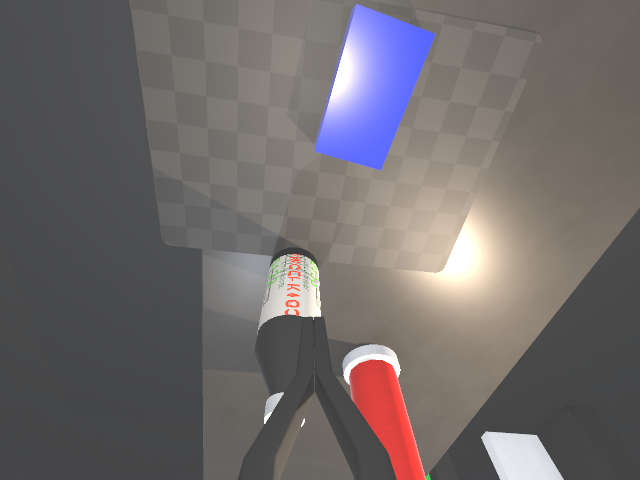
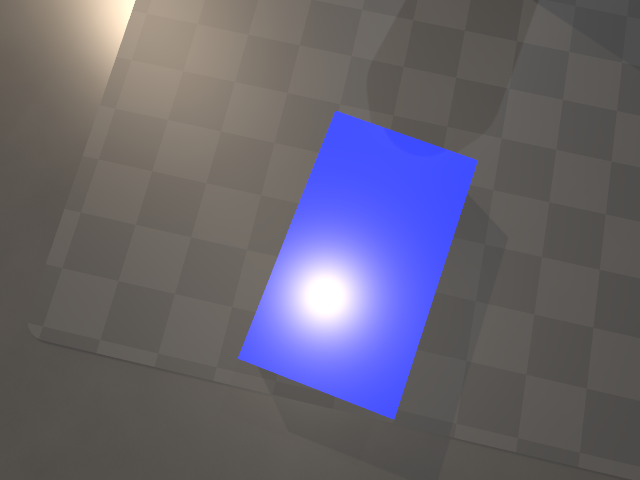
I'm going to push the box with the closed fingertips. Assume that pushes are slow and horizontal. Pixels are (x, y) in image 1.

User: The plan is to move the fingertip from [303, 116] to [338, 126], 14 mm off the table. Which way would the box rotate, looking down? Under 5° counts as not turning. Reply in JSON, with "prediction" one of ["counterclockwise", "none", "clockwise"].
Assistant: {"prediction": "counterclockwise"}
